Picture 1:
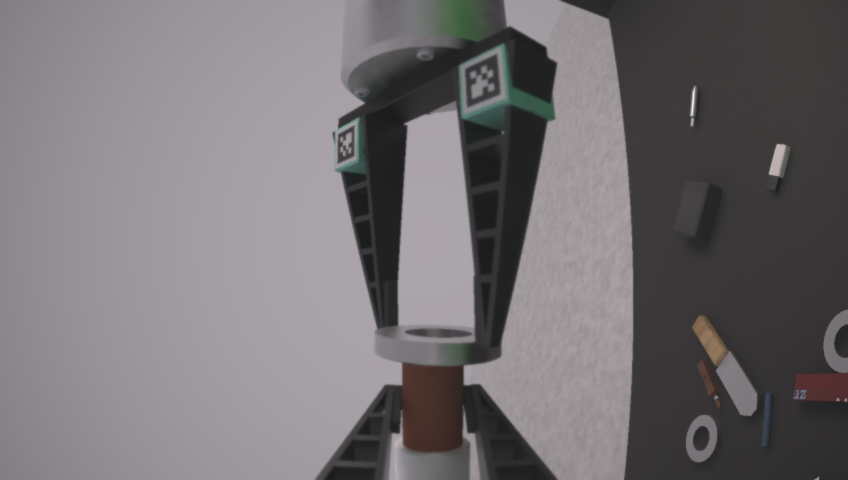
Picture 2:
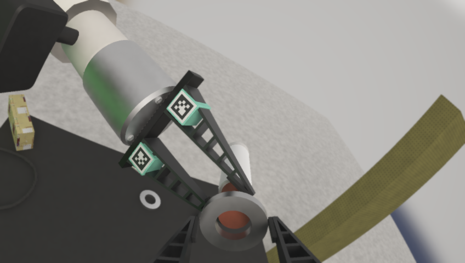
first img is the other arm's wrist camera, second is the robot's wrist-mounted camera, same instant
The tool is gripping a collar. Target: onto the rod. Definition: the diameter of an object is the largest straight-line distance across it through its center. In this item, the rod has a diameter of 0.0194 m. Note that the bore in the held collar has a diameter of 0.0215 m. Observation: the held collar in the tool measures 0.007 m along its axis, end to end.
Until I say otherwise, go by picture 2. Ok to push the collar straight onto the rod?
Not yet. Tilt the collar's rear end 3° right, pivoting on its leading end. Move the collar 0.2 cm to the near side. Then slide it straight on.
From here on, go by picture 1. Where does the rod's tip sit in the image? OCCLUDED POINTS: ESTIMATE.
(432, 357)
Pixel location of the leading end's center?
(437, 353)
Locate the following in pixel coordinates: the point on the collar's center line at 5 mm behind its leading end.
(438, 337)
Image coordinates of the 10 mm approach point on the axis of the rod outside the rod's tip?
(432, 325)
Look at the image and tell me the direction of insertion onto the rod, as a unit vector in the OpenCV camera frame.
[0.00, 1.00, -0.09]
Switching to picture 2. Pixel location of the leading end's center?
(234, 219)
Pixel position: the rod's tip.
(234, 215)
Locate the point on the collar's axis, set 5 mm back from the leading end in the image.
(233, 224)
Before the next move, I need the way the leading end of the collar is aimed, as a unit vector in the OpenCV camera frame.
[0.07, -0.26, 0.96]
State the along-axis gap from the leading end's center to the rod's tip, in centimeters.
0.1 cm
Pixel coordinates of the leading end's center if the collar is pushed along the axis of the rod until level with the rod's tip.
(234, 218)
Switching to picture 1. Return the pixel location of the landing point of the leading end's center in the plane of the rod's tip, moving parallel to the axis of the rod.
(437, 356)
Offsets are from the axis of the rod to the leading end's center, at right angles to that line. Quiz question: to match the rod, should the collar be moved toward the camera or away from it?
Toward it
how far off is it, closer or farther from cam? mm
farther, 1 mm
